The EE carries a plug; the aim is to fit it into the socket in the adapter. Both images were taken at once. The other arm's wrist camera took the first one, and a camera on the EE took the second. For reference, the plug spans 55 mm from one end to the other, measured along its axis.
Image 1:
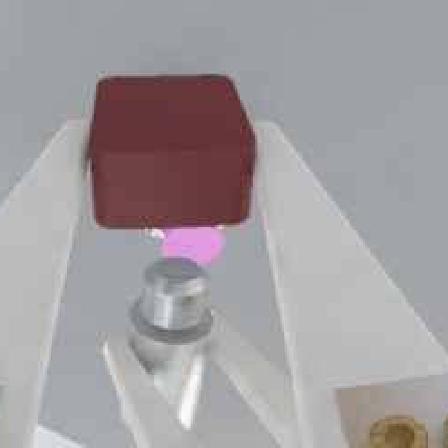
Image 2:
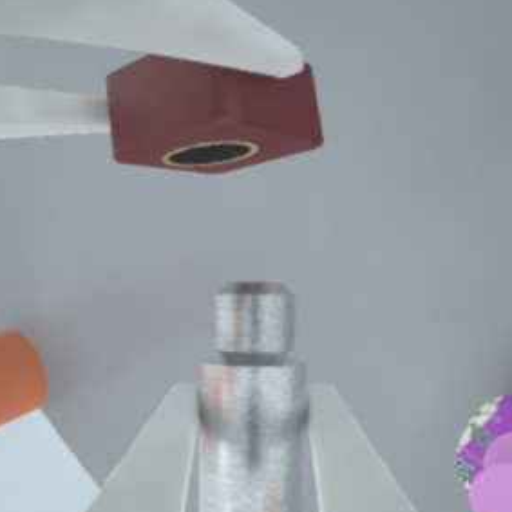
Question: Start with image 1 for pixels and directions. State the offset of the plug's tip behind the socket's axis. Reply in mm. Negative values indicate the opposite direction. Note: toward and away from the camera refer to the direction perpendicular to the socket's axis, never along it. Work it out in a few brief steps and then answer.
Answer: Image 1: tip at [177, 268], socket at [158, 185]
Image 2: tip at [255, 282], socket at [210, 154]
Let g be the gap along the axis, d the offset away from image 1's camera, and s the offset to the right in image 1
s ≈ 4.0 mm
In image 1 it looks 18.7 mm out along the axis: 0.84 g - 0.54 d + 0.01 s = 18.7
In image 2 it looks 23.6 mm out along the axis: 0.97 g + 0.17 d - 0.15 s = 23.6
Solving: g = 24.4 mm, d = 3.3 mm
Answer: +3.3

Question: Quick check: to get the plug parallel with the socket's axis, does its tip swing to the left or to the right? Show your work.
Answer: Tip at [177, 268]
30 mm back along its center line: [164, 365]
If it were straight, that would be at [176, 357]
The difference has a component of 11.9 px to the left
At about 4.09 px/mm, that's 11.9 / 4.09 = 2.9 mm
Its back end leans asin(2.9 / 30) = 6° that way, so its tip points to the right
Answer: left

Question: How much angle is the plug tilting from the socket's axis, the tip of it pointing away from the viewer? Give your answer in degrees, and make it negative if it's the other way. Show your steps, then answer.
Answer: Tip at [177, 268]
30 mm back along its center line: [164, 365]
If it were straight, that would be at [176, 357]
The difference has a component of 8.7 px toward the viewer
At about 2.94 px/mm, that's 8.7 / 2.94 = 3.0 mm
Its back end leans asin(3.0 / 30) = 6° that way, so its tip points away from the viewer
Answer: +6

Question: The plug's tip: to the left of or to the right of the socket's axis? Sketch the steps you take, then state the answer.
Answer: Tip at [177, 268], socket at [158, 185]
Gap along the axis ≈ 24.2 mm
Pushed straight in, it lands at [179, 176]
Its miss has a component of 20.2 px to the right
Scale that way ≈ 5.08 px/mm
Offset = 20.2 / 5.08 = 4.0 mm
Answer: right

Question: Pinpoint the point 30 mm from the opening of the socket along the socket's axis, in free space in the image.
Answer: [159, 297]

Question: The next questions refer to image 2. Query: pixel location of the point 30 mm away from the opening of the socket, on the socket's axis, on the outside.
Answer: [230, 318]

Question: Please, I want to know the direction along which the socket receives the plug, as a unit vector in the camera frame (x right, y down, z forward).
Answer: [-0.13, -0.99, 0.02]

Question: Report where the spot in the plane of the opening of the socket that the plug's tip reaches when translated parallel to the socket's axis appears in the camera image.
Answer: [237, 150]
